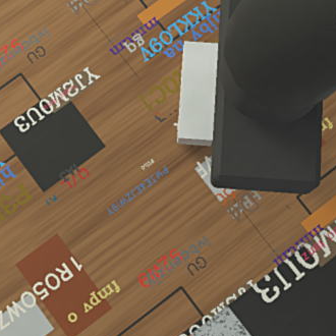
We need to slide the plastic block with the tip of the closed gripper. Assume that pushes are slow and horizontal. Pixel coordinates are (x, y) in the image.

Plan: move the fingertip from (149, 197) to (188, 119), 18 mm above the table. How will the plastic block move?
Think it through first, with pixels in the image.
In the image, it goes mostly up.
The center of mass is at (197, 93).
The push's line passes through the center of mass.
Pushing up, through the center of mass, slides it with almost no turn.
Answer: It slides along with almost no turn.
